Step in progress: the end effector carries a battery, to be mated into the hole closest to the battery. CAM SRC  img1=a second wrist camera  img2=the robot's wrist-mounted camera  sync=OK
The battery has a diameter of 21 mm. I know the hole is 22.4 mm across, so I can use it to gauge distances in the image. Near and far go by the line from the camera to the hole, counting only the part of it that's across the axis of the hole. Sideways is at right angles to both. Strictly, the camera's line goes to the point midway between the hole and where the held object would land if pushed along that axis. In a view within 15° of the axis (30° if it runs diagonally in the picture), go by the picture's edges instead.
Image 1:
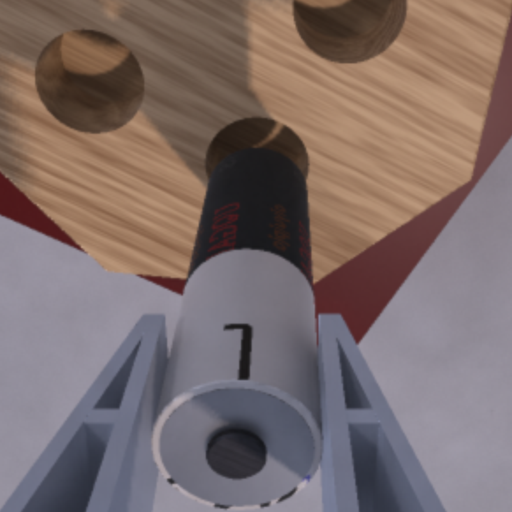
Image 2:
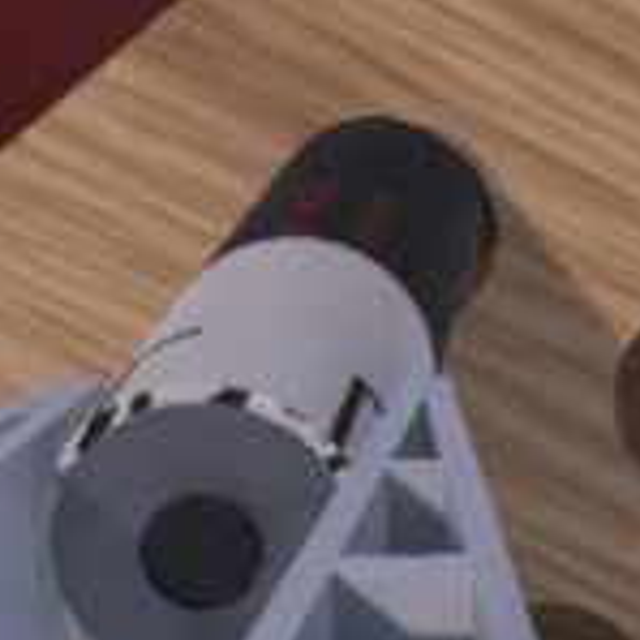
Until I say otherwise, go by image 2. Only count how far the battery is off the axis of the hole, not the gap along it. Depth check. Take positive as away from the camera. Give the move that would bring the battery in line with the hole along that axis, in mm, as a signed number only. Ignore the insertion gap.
+2.8
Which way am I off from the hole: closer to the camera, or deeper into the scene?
Closer to the camera.
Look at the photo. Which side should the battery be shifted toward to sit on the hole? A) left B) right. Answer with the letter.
B
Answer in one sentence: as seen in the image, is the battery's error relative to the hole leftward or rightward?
Its error is leftward.
